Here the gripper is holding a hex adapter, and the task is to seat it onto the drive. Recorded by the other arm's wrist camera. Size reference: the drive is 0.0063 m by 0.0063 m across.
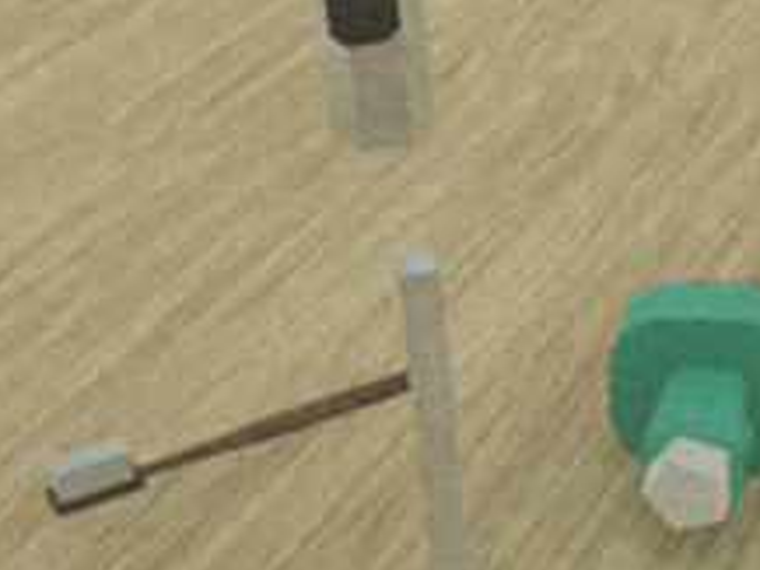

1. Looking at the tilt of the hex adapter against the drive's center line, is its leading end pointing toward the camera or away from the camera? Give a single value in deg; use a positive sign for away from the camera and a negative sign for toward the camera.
0
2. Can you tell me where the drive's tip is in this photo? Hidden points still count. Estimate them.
(417, 257)
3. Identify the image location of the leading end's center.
(383, 132)
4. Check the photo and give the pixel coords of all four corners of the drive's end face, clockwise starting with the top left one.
(398, 252), (432, 247), (436, 263), (401, 268)
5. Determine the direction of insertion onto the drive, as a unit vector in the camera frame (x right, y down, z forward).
[0.08, 0.87, 0.49]
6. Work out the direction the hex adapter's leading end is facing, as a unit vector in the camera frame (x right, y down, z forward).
[0.08, 0.87, 0.49]
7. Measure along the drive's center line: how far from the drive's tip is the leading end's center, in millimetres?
21 mm
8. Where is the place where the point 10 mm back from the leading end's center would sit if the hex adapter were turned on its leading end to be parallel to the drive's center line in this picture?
(375, 69)
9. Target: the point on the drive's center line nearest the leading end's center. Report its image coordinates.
(403, 130)
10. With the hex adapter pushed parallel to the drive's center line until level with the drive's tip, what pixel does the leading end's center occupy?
(397, 259)
